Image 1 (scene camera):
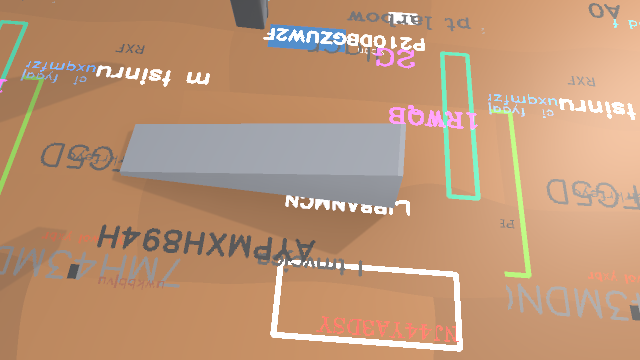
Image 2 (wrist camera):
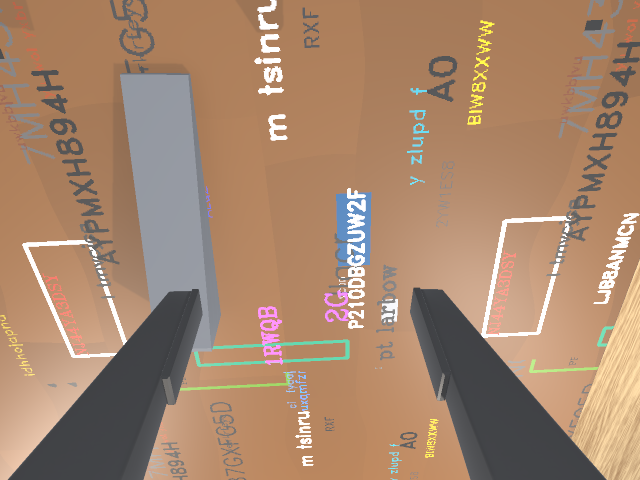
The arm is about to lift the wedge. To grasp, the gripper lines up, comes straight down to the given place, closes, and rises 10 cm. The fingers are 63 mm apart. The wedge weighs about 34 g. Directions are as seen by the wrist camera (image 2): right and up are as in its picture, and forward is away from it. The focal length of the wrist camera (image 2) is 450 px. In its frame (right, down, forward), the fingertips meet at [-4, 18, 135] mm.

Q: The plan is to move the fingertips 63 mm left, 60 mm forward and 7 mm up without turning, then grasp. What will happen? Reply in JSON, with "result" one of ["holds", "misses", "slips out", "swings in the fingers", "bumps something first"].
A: {"result": "holds"}
